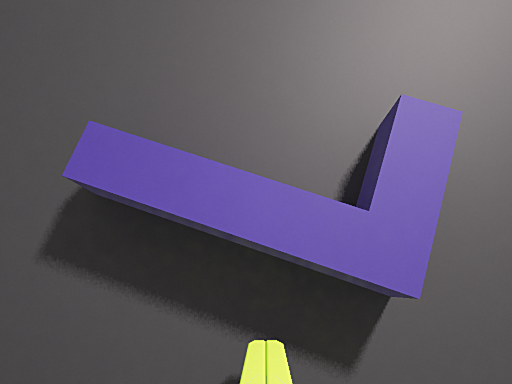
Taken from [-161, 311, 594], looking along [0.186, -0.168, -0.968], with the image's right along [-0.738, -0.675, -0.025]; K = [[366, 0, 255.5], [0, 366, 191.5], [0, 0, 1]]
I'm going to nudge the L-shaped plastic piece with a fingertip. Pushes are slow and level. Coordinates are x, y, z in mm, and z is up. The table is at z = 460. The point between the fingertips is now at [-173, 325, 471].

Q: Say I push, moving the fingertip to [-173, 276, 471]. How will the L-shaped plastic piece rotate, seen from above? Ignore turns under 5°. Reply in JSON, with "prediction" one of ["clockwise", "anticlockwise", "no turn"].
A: {"prediction": "anticlockwise"}

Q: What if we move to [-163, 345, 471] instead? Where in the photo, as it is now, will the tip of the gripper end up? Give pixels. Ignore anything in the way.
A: [197, 372]
